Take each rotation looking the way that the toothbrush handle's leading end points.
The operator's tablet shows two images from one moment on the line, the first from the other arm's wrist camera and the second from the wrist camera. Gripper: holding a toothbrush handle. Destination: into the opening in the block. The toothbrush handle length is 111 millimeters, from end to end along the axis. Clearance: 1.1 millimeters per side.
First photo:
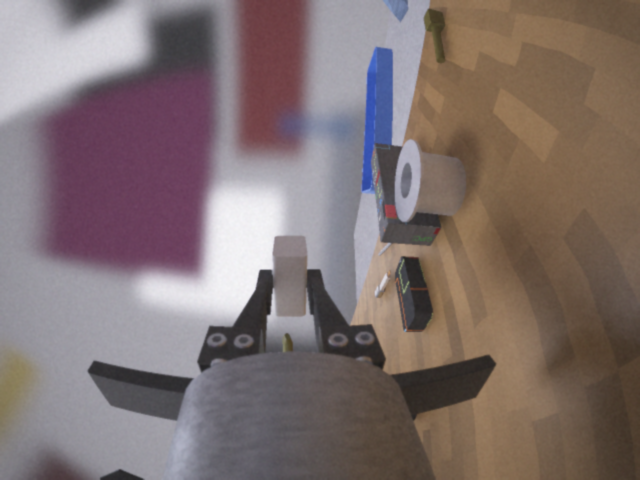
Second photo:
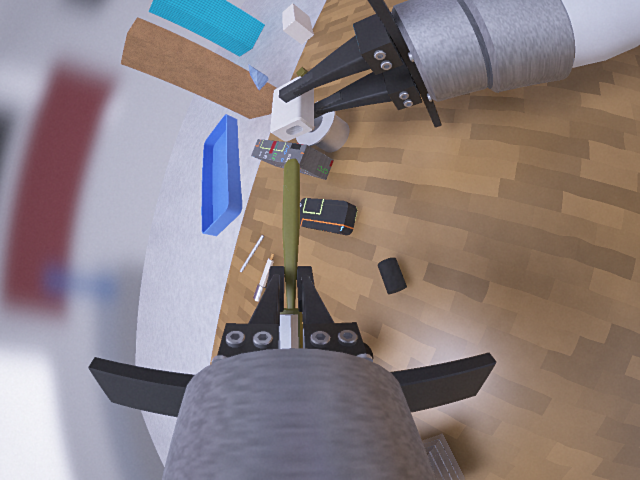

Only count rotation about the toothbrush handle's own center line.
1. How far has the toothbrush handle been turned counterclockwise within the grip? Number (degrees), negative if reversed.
+24.0
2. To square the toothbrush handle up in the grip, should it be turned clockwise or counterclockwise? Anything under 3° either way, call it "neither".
clockwise
